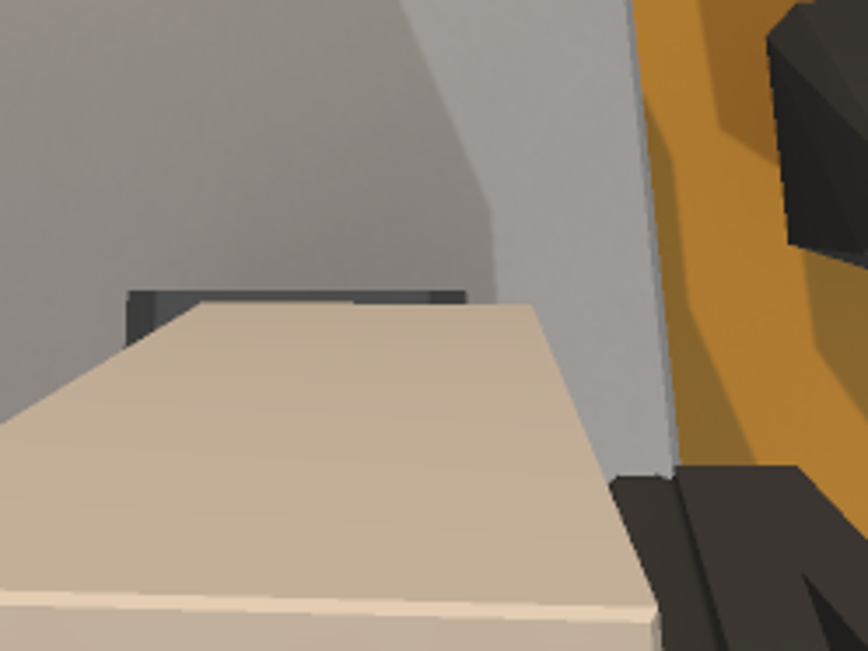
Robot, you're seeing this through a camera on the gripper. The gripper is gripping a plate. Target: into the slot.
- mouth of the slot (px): (297, 349)
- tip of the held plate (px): (366, 352)
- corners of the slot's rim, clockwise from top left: (127, 291), (466, 291), (472, 409), (122, 409)
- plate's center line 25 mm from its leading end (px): (336, 417)
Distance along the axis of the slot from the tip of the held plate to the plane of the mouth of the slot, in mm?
Can't tell exactly when looking along the axis: about 0 to 12 mm. A side view would settle it.
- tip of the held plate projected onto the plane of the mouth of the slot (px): (364, 348)
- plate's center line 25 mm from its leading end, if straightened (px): (395, 405)
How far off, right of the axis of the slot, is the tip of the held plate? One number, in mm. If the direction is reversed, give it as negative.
4
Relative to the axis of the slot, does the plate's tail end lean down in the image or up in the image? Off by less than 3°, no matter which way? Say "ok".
ok
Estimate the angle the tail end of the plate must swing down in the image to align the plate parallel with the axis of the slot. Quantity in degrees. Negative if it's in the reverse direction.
-1
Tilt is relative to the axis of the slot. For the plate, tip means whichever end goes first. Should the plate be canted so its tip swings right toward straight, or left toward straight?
Left
